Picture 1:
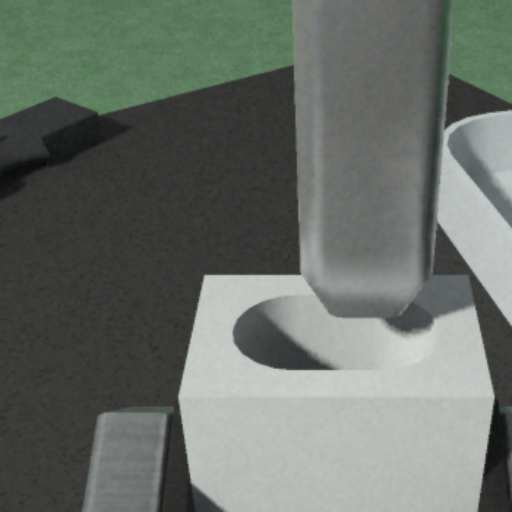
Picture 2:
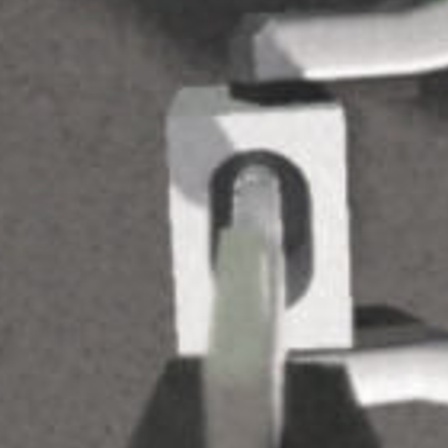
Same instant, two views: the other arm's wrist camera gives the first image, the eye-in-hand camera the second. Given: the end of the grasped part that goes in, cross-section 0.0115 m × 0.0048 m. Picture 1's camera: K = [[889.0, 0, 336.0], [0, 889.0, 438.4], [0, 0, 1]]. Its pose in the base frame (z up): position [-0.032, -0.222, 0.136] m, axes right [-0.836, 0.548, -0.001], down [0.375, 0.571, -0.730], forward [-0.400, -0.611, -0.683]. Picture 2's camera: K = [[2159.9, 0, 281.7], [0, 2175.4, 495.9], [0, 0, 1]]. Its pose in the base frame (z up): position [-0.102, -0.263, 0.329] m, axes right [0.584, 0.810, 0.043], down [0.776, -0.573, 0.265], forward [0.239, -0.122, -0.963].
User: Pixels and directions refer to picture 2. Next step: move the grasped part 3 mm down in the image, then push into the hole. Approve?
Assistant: Yes. It's already straight, so go ahead.
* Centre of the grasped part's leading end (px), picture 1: (365, 309)
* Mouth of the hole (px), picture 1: (336, 330)
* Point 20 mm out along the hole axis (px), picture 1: (336, 113)
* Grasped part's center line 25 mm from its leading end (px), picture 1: (373, 11)
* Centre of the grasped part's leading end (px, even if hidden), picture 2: (258, 212)
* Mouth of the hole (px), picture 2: (260, 233)
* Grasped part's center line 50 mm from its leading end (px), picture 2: (257, 292)
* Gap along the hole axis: 2 mm
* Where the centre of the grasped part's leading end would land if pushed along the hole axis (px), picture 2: (258, 210)
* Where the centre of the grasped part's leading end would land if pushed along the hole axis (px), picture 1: (365, 330)
